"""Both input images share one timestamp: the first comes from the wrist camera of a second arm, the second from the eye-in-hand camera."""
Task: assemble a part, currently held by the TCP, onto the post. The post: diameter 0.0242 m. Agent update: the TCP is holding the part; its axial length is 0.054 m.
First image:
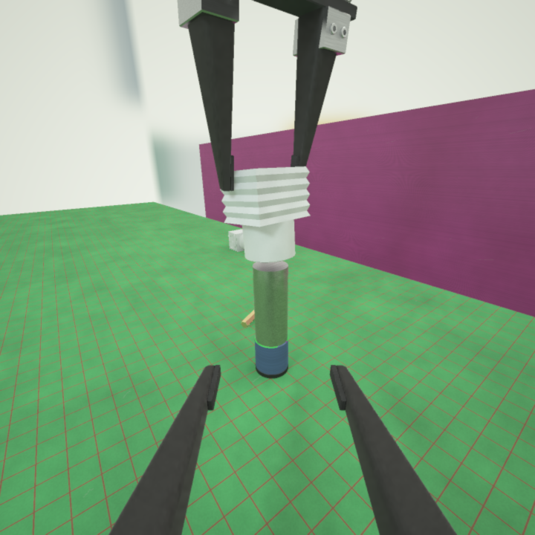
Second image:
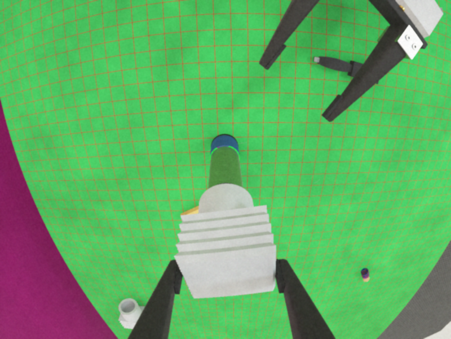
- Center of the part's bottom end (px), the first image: (270, 255)
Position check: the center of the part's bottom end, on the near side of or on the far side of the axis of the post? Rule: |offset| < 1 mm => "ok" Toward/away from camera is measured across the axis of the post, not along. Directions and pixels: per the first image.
ok
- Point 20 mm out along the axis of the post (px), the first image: (269, 236)
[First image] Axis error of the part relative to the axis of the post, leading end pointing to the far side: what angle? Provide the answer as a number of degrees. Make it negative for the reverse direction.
-2
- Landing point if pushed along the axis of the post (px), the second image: (225, 198)
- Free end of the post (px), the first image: (270, 265)
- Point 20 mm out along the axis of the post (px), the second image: (226, 218)
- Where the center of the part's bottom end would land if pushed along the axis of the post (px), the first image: (270, 265)
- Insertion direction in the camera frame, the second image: [0.00, -0.49, 0.87]
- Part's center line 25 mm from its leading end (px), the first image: (267, 217)
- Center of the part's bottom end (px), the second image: (226, 205)
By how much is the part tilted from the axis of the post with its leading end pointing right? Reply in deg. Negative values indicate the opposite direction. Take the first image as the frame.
+3
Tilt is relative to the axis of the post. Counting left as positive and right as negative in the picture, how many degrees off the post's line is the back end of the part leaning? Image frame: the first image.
3°
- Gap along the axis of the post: 0.7 cm
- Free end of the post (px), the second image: (225, 198)
